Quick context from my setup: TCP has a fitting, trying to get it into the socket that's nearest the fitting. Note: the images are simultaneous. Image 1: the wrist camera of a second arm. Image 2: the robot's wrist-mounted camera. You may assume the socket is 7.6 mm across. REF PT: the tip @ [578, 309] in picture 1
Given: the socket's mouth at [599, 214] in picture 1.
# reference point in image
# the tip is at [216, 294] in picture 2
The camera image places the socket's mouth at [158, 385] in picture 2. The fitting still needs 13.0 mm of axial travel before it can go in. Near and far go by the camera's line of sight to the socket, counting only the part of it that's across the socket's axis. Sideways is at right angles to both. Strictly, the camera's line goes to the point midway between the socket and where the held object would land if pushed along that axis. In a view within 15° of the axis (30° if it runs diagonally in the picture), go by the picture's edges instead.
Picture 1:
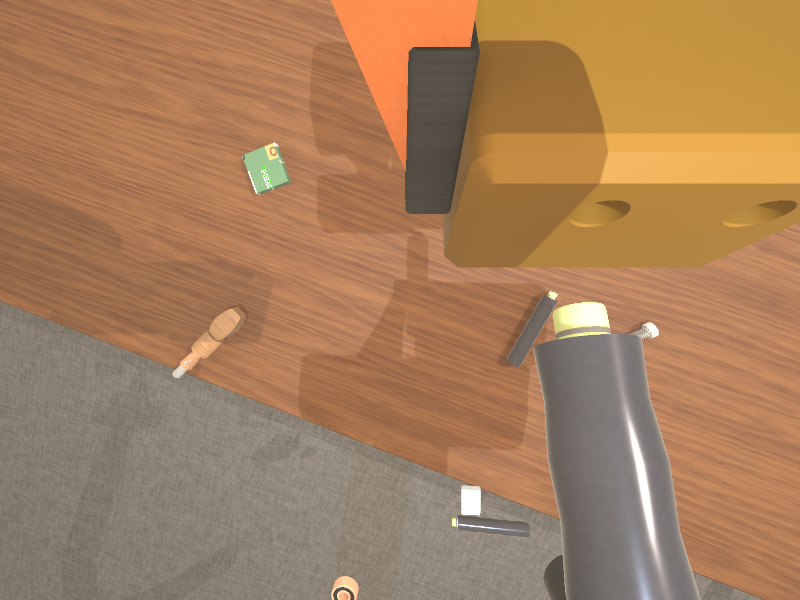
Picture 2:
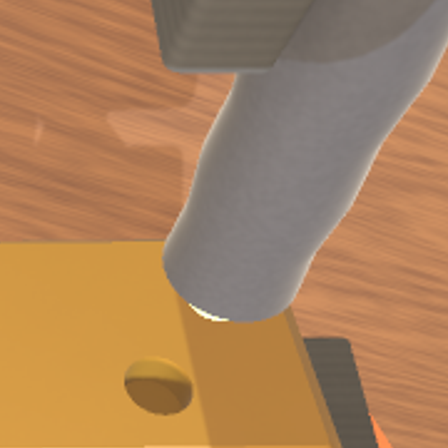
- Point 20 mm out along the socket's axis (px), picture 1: [622, 358]
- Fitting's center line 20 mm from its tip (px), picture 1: [606, 468]
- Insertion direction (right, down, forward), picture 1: [0.00, -0.96, 0.27]
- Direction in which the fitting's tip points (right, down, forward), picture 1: [-0.02, -0.95, 0.32]
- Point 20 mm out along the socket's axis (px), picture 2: [209, 273]
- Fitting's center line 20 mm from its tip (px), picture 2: [282, 161]
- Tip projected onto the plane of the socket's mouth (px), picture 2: [183, 363]
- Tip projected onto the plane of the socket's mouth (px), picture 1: [566, 223]
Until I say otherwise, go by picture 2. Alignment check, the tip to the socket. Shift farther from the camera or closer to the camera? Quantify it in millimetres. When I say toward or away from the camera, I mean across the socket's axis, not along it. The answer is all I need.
4.1 mm closer
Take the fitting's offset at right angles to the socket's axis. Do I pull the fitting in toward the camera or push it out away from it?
Pull it in toward the camera, 4.1 mm.
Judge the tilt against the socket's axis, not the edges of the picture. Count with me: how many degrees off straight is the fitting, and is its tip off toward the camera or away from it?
3 degrees, away from the camera.
